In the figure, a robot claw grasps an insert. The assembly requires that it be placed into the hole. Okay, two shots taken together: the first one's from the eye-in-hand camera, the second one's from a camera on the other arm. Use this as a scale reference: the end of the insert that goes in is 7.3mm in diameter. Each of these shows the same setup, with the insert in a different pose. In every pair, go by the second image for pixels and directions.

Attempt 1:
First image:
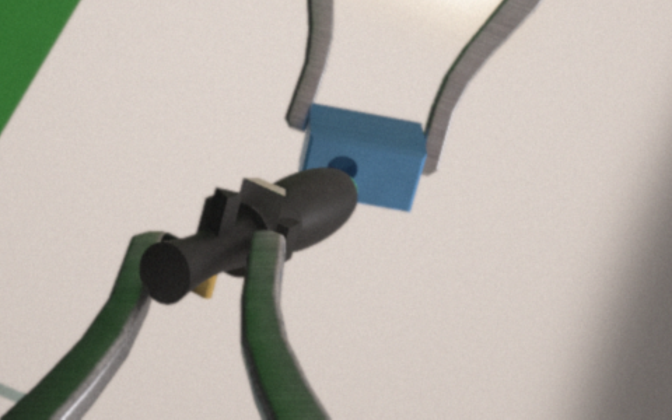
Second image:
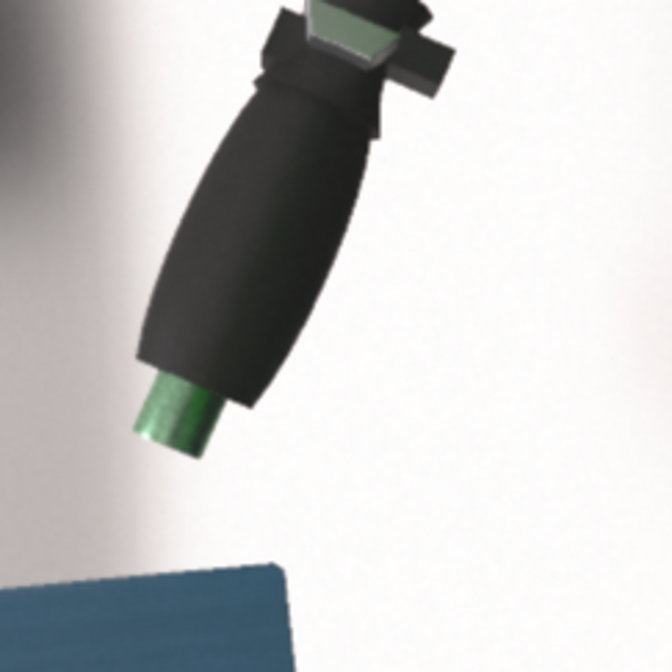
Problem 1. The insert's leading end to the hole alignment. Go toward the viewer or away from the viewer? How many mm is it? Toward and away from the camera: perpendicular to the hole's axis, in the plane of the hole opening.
away, 3 mm

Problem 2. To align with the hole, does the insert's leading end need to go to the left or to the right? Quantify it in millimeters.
0 mm

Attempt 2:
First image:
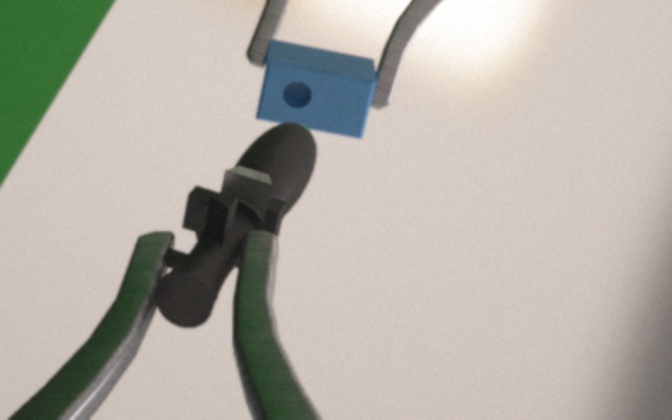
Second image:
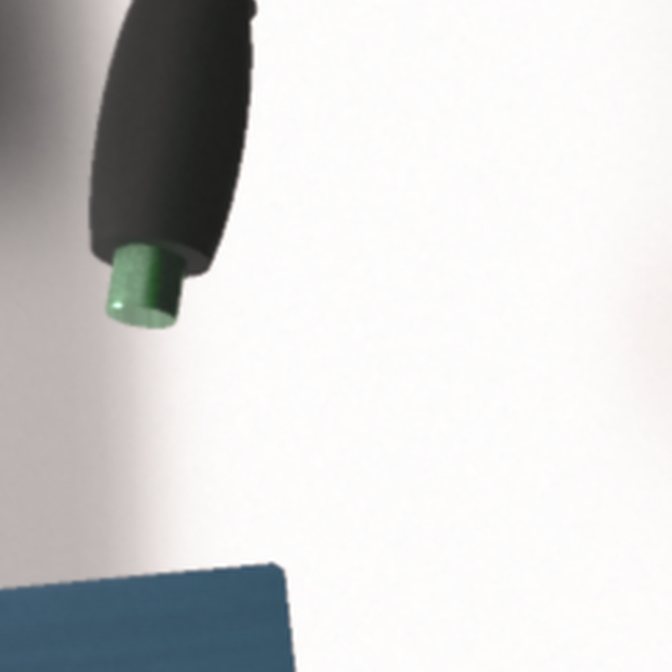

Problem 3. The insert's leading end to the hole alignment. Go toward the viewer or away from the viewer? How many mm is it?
away, 1 mm

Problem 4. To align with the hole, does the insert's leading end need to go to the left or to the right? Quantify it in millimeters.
right, 1 mm

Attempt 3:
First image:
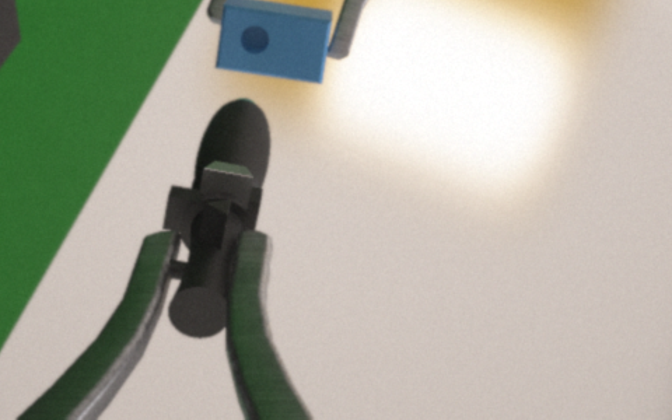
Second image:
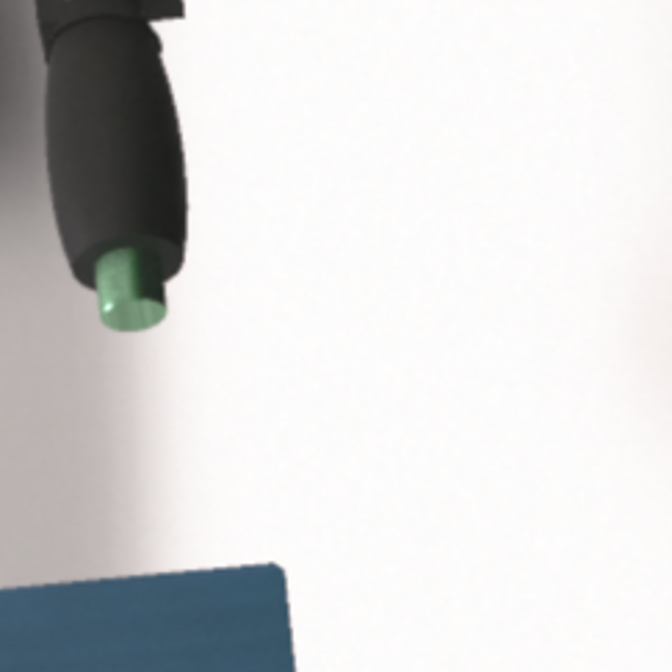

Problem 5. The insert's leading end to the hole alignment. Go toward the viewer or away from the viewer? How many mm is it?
toward, 10 mm

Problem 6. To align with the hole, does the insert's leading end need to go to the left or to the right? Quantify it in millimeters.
right, 2 mm

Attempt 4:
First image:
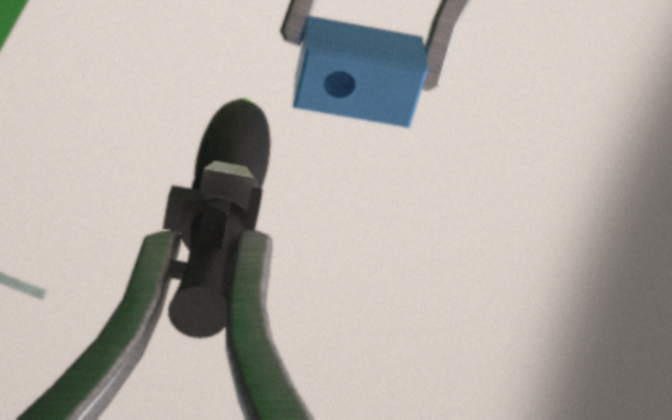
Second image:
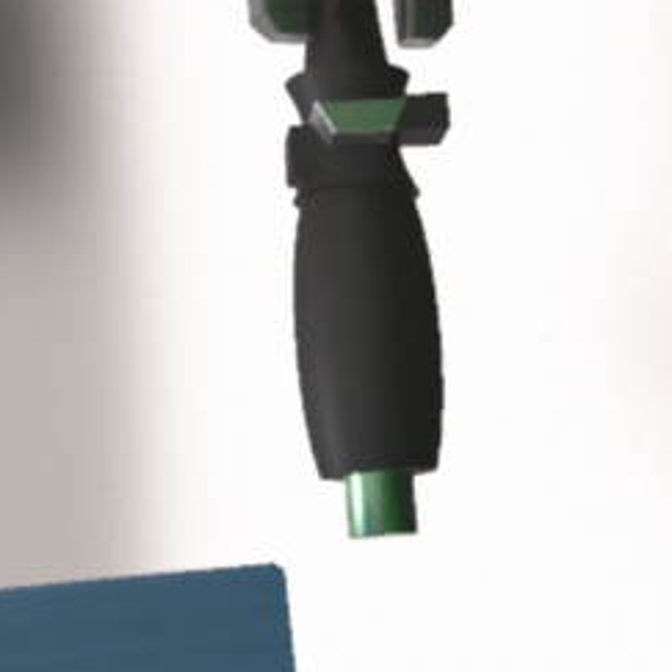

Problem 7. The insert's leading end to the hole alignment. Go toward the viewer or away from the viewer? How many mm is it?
toward, 11 mm

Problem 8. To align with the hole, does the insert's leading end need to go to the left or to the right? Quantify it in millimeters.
left, 21 mm

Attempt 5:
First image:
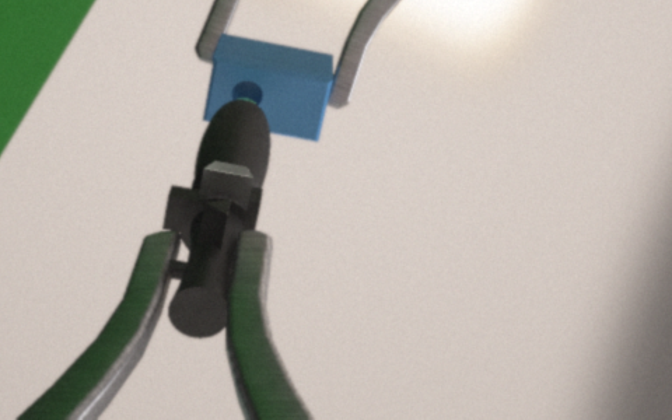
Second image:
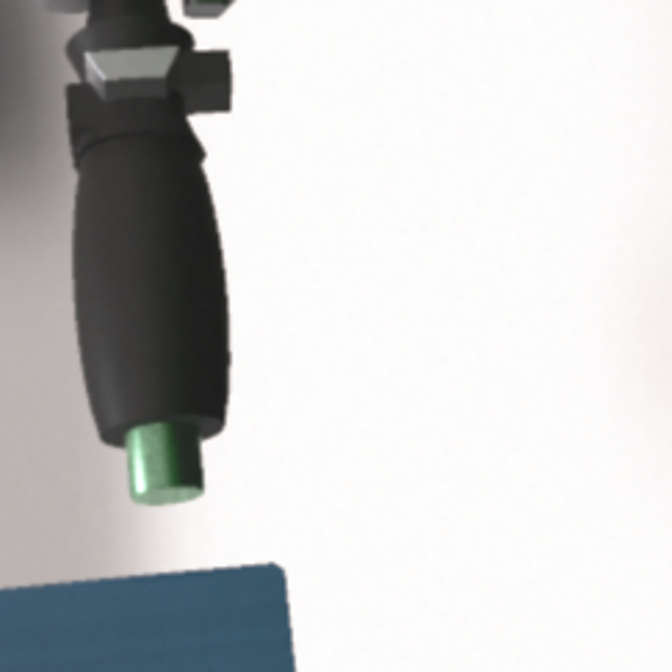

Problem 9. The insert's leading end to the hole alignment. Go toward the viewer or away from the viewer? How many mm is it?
0 mm

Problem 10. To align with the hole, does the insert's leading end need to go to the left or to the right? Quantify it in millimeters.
0 mm

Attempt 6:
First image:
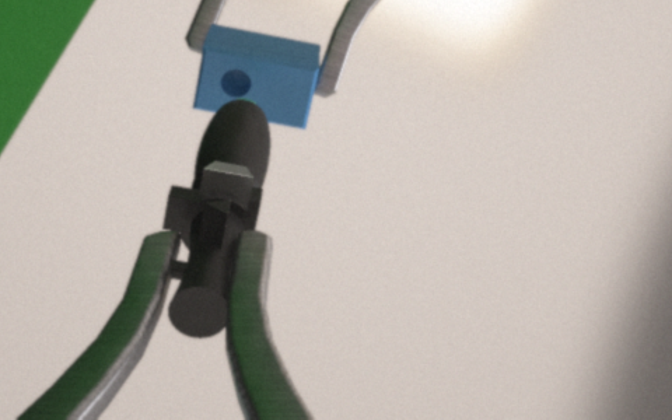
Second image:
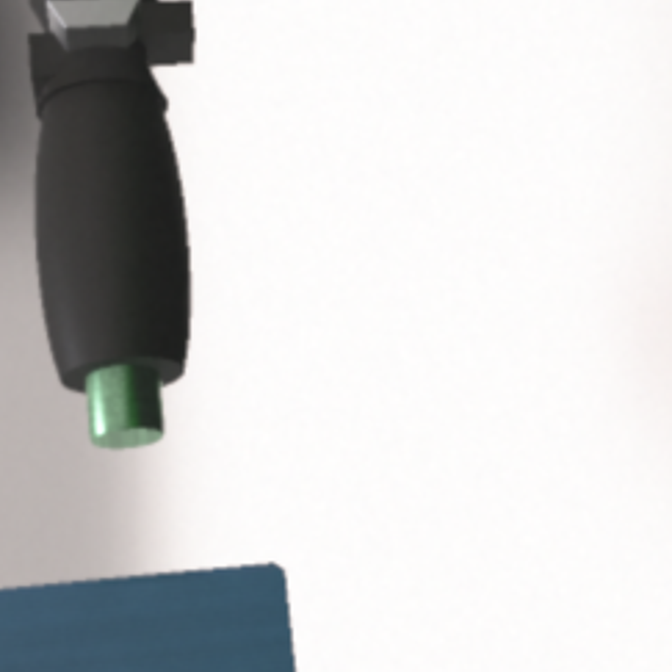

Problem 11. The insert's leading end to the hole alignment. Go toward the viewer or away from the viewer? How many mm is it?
0 mm

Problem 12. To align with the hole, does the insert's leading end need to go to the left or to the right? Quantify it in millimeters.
right, 3 mm
